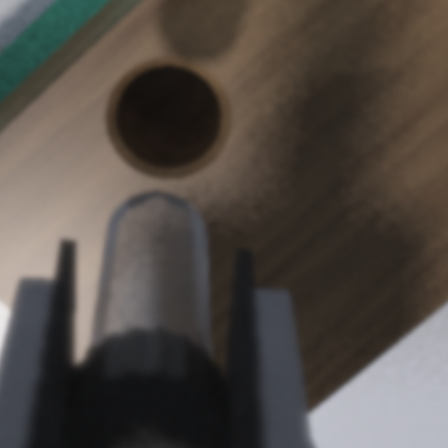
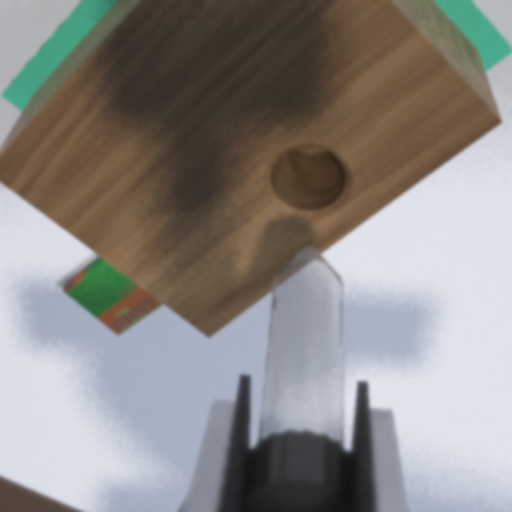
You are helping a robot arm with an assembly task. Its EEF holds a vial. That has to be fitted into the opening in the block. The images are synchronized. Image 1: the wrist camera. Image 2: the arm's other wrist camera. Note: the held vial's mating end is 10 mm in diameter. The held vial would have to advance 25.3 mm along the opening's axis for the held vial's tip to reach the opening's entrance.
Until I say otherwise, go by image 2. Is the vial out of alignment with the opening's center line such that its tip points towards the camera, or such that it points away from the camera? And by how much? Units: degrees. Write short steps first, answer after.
If it were straight, the vial would be seen about 36° from end-on
It's seen about 34° from end-on
Its tail end leans 36 - 34 = 2° towards the camera, so its tip points away from the camera
=> away, 2 degrees

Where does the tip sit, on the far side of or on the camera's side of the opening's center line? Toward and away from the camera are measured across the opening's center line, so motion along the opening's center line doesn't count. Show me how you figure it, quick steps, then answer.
Image 2: tip at [310, 253], opening at [308, 182]
Image 1: tip at [157, 207], opening at [168, 119]
Let g be the gap along the axis, d the offset away from image 2's camera, and s the offset to the right in image 2
s ≈ 0.9 mm
In image 2 it looks 10.5 mm out along the axis: 0.52 g + 0.85 d = 10.5
In image 1 it looks 9.3 mm out along the axis: 0.25 g - 0.97 d - 0.03 s = 9.3
Solving: g = 25.3 mm, d = -3.1 mm
=> camera's side
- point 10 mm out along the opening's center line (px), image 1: [168, 140]
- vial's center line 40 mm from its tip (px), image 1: [148, 383]
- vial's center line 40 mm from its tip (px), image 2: [300, 449]
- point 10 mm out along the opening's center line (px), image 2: [306, 213]
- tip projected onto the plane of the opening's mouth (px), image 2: [313, 167]
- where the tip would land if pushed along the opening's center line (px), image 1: [160, 143]

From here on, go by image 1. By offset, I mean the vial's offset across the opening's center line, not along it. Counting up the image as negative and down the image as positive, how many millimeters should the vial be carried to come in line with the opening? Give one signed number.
-3.1 mm
